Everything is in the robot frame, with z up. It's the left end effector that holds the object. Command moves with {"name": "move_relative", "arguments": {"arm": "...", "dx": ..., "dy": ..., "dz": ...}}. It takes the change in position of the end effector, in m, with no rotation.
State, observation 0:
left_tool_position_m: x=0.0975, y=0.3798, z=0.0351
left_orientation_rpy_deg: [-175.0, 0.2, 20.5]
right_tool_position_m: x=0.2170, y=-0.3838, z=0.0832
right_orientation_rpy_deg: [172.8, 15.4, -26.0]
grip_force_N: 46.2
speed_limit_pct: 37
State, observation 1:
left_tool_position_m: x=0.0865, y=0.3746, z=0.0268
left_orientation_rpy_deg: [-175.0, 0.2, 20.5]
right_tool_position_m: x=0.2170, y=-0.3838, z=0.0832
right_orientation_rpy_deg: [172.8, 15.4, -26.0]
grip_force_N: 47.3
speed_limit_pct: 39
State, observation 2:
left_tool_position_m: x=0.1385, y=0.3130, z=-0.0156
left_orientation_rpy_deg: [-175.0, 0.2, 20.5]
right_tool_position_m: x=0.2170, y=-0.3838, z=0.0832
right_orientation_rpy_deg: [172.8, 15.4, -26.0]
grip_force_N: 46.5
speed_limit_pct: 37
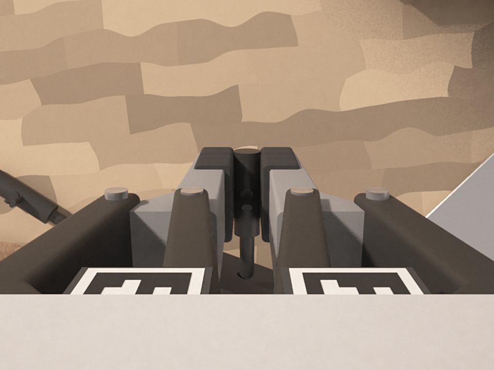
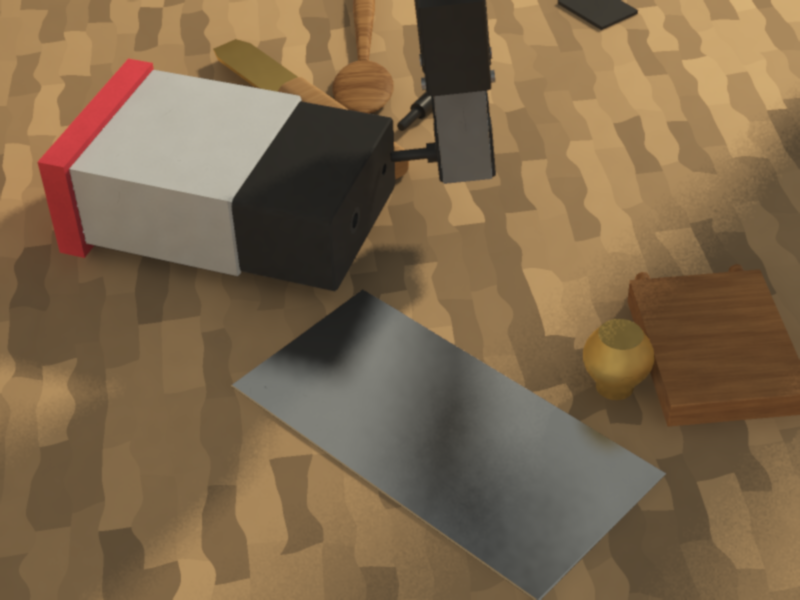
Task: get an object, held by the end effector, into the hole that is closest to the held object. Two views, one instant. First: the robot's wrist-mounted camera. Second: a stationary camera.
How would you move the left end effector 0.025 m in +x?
{"name": "move_relative", "arguments": {"arm": "left", "dx": 0.0250, "dy": 0.0000, "dz": 0.0000}}

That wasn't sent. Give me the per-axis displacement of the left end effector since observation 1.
x=0.0520, y=-0.0616, z=-0.0424
